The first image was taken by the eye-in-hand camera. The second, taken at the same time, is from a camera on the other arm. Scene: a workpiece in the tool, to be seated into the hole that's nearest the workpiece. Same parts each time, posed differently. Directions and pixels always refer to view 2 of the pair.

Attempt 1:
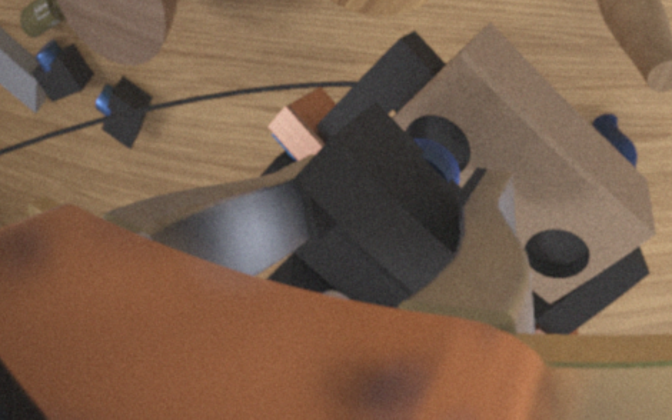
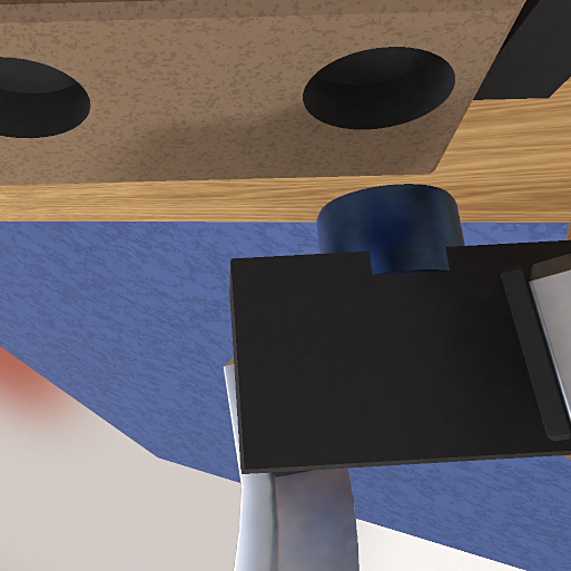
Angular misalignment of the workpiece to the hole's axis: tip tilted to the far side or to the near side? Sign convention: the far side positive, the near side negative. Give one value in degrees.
-4

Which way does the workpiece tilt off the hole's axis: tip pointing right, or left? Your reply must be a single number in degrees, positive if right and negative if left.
-1

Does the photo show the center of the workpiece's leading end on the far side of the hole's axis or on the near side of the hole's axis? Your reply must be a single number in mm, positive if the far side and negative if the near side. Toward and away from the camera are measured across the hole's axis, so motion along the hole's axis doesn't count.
3.0

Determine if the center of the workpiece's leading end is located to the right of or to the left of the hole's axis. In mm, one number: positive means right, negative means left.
-1.3

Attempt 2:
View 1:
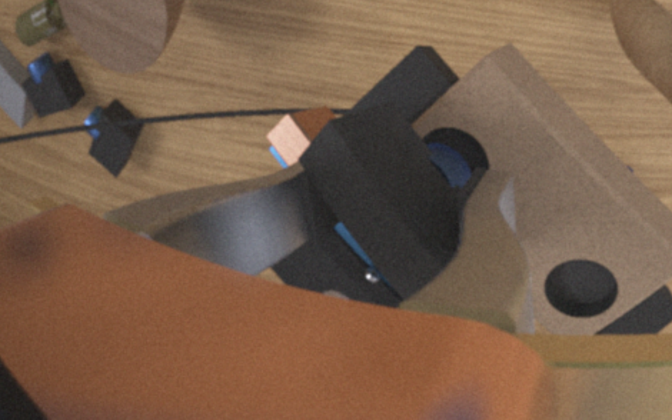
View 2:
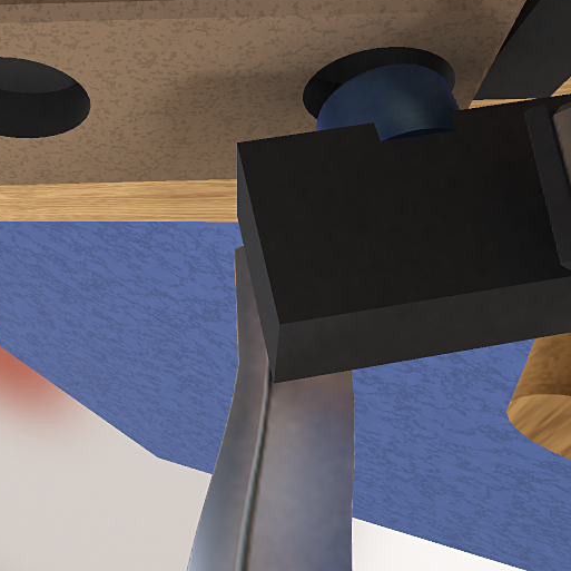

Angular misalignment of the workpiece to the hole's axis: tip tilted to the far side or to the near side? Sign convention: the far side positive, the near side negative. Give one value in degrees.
7

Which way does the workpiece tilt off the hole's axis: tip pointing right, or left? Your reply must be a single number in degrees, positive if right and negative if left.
-10

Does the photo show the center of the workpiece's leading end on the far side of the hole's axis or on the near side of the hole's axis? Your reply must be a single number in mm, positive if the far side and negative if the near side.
-2.3

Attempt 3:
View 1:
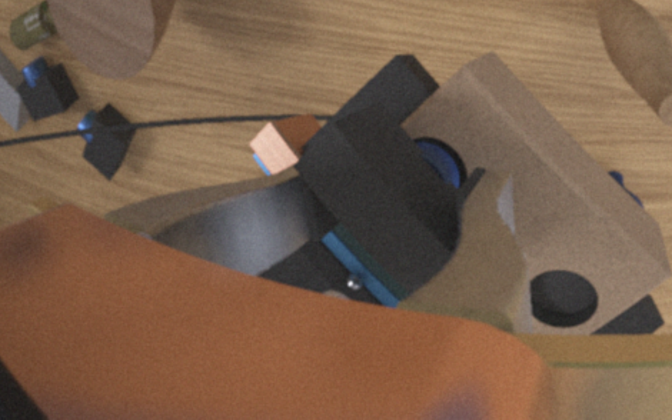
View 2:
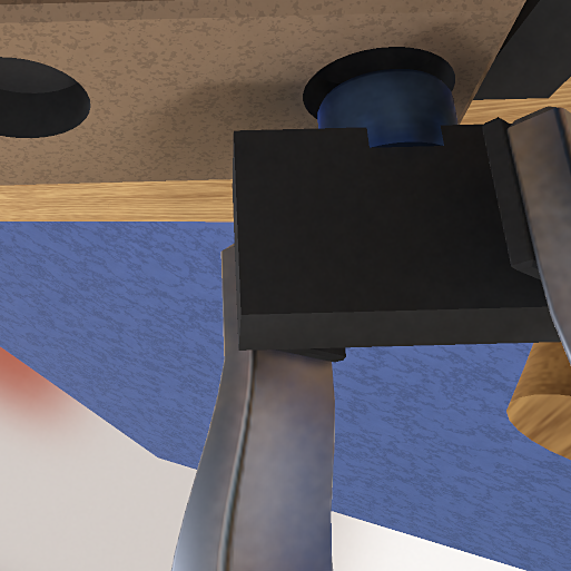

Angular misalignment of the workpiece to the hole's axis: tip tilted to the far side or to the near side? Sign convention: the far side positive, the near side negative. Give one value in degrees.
0

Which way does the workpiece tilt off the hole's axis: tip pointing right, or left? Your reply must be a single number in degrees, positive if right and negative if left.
0

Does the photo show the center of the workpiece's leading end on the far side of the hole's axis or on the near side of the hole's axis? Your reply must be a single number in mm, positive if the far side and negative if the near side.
0.4

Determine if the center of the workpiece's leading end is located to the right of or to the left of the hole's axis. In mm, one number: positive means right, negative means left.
0.5

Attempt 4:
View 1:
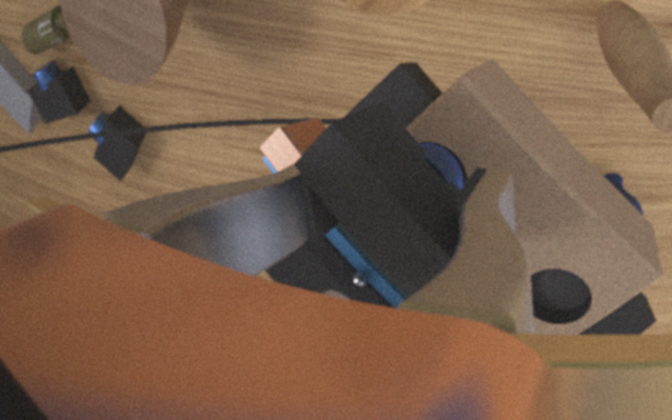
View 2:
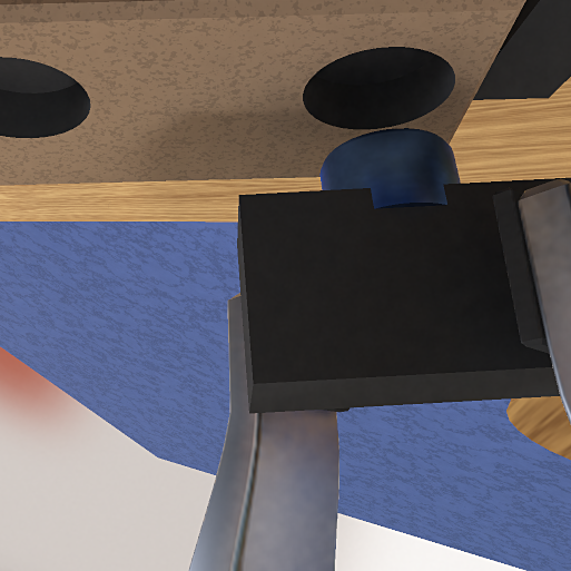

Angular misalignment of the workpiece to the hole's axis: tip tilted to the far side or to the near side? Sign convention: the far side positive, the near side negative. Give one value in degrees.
1

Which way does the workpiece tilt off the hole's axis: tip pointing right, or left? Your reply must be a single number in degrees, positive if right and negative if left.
-2

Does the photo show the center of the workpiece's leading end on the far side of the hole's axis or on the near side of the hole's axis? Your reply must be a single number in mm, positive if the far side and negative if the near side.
4.9

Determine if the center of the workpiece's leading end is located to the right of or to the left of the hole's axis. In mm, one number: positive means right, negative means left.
-0.4

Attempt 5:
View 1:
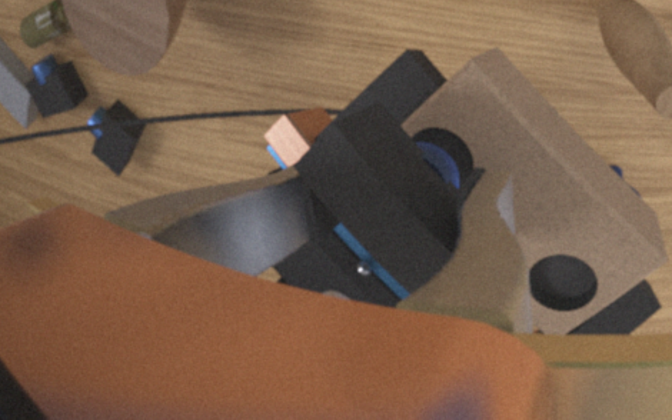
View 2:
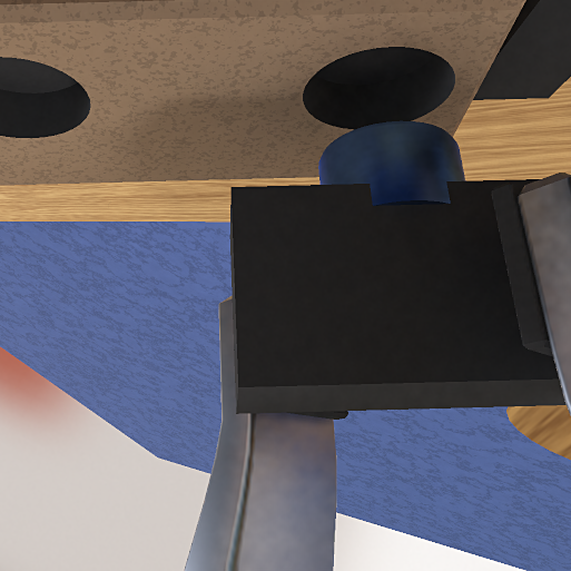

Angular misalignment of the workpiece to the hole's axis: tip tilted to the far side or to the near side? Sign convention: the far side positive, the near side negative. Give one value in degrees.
0

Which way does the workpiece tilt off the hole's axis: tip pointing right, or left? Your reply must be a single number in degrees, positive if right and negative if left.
0

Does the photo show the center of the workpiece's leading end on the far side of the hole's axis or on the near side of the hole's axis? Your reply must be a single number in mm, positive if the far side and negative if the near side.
0.0

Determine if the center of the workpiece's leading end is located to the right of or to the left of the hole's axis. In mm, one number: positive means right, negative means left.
0.0
